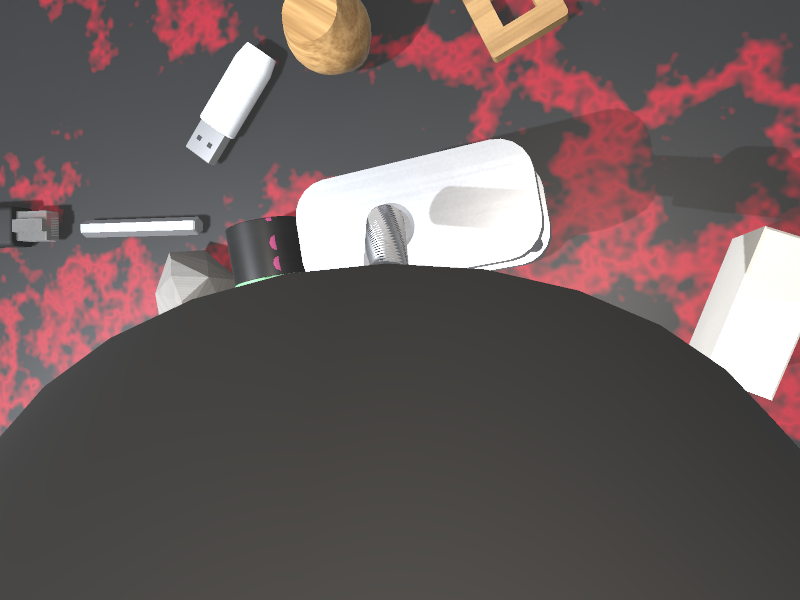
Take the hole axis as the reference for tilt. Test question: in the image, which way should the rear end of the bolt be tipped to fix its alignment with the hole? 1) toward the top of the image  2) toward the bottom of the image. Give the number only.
1

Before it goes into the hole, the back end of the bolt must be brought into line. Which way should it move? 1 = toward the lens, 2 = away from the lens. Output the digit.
2

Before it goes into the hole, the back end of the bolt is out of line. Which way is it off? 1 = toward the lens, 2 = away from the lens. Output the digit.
1

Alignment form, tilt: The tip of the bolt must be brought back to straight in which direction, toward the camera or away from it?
The tip must be brought back 26° toward the camera.

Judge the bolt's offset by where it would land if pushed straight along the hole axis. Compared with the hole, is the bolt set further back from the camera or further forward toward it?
Further forward

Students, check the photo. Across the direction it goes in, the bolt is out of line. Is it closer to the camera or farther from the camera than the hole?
Closer

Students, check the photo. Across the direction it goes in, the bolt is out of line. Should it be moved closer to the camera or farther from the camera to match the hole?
Farther
